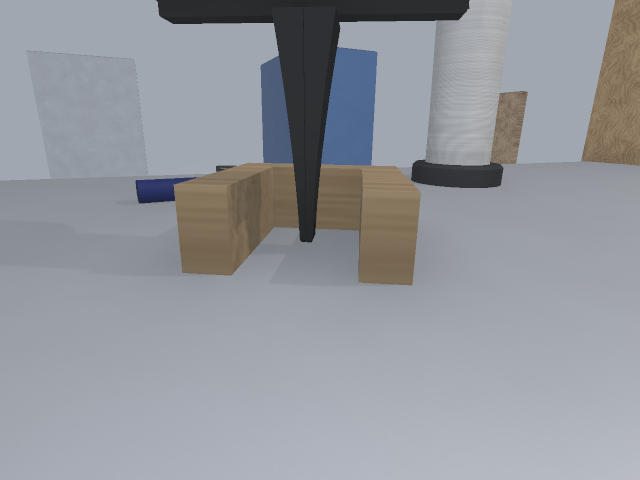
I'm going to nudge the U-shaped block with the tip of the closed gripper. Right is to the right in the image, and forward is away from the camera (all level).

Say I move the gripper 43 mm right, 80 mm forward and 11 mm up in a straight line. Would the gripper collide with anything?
Yes
